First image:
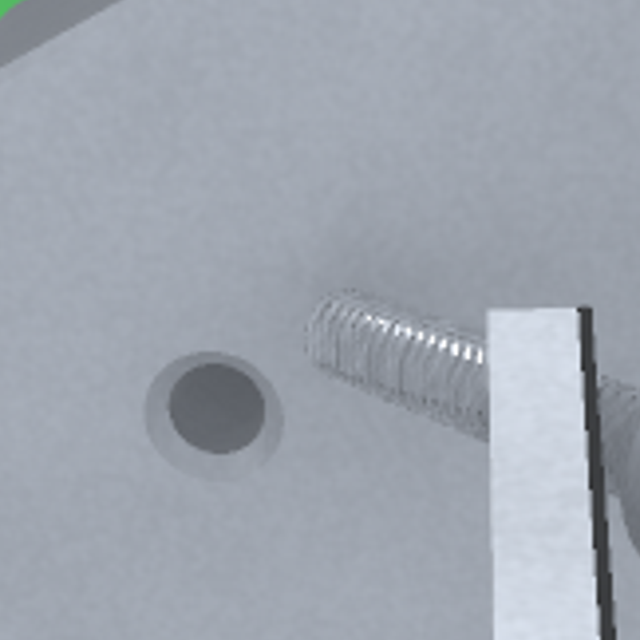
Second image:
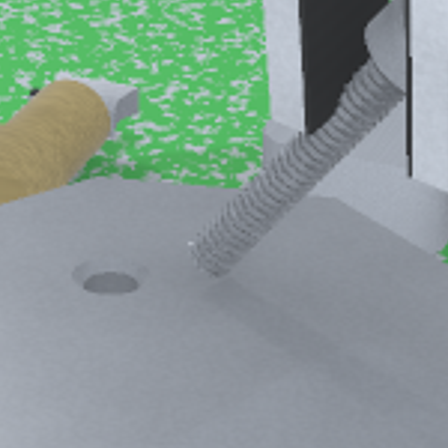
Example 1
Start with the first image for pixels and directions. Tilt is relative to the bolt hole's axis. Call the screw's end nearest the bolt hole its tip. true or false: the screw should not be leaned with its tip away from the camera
true

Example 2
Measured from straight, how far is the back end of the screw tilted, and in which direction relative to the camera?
22°, toward the camera

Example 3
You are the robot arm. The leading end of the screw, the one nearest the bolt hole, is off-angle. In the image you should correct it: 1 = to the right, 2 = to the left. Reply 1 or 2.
1

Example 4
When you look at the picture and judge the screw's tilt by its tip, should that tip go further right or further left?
The tip should go further right.

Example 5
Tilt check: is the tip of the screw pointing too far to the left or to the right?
left

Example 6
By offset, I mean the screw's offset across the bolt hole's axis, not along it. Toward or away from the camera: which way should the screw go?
Away from the camera

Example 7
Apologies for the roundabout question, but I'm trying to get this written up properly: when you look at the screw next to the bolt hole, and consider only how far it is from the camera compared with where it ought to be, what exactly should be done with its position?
Move it farther from the camera

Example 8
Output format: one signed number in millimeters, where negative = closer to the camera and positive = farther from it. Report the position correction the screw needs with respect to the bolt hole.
10

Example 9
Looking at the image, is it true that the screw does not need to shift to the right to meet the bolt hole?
Yes

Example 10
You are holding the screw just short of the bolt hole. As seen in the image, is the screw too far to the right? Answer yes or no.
Yes

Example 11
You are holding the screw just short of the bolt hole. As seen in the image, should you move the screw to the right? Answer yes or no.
No
